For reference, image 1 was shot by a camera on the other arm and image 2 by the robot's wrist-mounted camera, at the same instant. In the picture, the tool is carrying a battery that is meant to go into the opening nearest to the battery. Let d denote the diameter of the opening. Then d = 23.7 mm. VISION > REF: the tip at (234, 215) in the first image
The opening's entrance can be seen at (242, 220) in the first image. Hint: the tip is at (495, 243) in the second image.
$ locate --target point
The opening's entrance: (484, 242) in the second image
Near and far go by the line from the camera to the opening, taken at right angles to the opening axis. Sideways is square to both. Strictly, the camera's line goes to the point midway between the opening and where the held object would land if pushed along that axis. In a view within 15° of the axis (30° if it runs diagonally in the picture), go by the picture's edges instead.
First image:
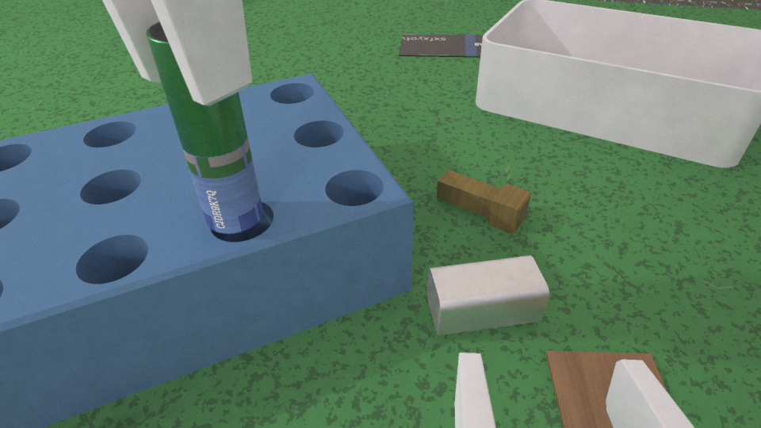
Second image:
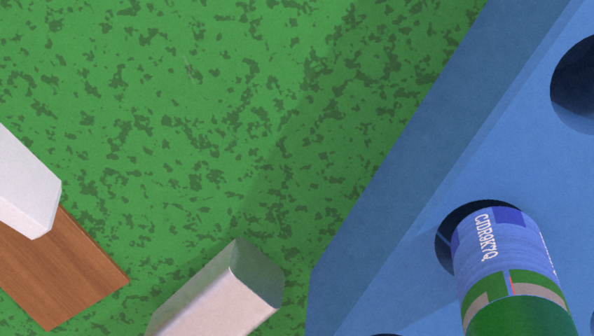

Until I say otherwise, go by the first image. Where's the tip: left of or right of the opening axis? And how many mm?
2.0 mm left
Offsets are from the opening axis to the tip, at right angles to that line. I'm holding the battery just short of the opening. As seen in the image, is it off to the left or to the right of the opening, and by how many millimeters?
To the left, 2.0 mm
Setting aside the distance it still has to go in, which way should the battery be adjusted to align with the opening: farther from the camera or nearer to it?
Nearer
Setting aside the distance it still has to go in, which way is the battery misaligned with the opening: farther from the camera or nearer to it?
Farther
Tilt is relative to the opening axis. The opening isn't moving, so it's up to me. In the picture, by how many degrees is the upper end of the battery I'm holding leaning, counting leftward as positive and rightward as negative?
-2°
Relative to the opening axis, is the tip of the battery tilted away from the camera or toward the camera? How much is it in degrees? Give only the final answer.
1 deg away
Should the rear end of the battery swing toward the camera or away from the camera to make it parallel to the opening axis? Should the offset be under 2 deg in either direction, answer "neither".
neither
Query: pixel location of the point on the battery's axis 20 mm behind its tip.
(223, 172)
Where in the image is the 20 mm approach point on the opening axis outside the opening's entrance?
(229, 177)
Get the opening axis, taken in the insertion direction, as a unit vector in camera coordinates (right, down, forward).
[0.03, 0.75, 0.66]
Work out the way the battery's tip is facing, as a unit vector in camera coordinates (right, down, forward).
[-0.01, 0.75, 0.66]
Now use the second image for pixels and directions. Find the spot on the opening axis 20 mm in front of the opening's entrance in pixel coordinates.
(499, 292)
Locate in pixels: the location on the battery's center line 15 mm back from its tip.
(505, 281)
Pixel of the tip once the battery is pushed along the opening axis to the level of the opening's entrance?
(493, 238)
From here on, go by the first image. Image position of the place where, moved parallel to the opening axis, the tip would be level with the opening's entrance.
(236, 219)
